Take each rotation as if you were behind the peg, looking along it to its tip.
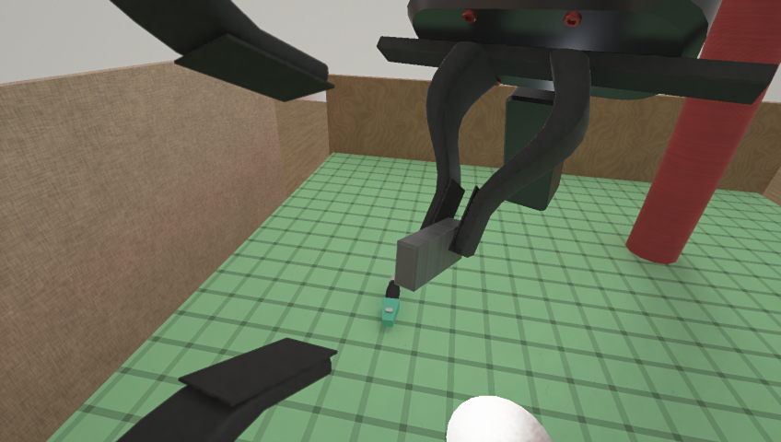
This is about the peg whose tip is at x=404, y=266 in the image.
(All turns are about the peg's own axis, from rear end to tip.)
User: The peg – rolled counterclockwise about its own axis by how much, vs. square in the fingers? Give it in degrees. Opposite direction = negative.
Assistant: -6.0

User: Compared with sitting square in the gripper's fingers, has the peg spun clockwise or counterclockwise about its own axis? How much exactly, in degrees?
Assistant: clockwise, 6.0 degrees
